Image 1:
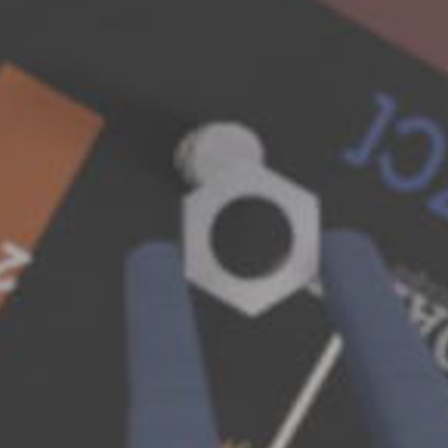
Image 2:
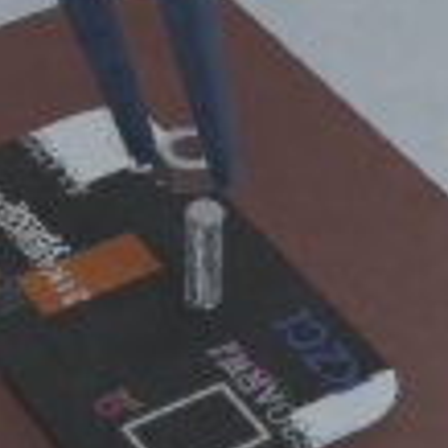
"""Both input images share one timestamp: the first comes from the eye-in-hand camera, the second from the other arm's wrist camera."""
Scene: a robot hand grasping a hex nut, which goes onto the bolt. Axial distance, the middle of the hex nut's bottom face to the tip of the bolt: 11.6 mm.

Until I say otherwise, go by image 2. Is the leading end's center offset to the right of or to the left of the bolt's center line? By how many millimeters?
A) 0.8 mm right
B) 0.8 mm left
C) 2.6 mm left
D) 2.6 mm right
C

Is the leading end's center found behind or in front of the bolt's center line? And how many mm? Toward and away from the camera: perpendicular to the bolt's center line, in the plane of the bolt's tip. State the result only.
In front, 5.2 mm

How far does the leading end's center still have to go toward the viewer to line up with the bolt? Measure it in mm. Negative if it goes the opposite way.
-5.2

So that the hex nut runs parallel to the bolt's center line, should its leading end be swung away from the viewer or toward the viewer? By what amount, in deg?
Away, 2 degrees
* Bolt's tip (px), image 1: (227, 159)
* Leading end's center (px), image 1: (242, 238)
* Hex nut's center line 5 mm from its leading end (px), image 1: (251, 237)
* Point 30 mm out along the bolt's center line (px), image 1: (269, 161)
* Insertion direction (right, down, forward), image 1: [-0.04, -0.02, 1.00]
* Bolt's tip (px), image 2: (204, 210)
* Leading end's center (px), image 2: (188, 175)
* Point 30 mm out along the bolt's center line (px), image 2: (208, 56)
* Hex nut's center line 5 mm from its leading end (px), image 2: (190, 148)
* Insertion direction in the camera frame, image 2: [0.05, 0.68, 0.73]
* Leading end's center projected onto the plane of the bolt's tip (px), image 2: (187, 232)
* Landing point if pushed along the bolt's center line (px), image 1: (228, 231)
